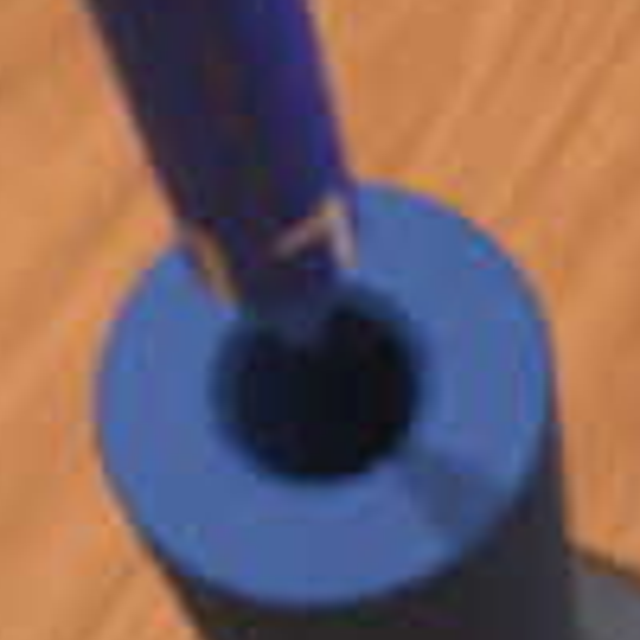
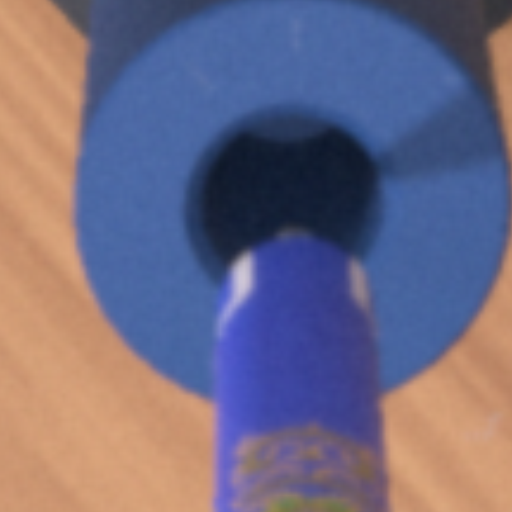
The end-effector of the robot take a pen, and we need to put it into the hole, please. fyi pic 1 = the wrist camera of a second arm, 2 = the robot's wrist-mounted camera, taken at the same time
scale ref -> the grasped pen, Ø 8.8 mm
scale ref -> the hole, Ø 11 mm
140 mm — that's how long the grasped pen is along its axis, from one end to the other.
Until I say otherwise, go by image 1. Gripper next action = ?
It's lined up and straight, so push it straight in.
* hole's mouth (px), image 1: x=320, y=386
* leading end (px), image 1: x=311, y=356
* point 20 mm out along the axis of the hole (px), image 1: x=266, y=216
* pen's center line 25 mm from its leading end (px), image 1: x=236, y=118
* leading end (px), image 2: x=293, y=230
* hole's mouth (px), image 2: x=293, y=210
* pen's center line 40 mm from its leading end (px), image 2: x=301, y=477
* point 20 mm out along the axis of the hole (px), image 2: x=297, y=322
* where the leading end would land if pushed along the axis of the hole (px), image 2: x=292, y=209
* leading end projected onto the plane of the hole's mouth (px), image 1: x=320, y=385
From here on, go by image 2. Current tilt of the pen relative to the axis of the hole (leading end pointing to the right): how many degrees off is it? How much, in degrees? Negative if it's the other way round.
0
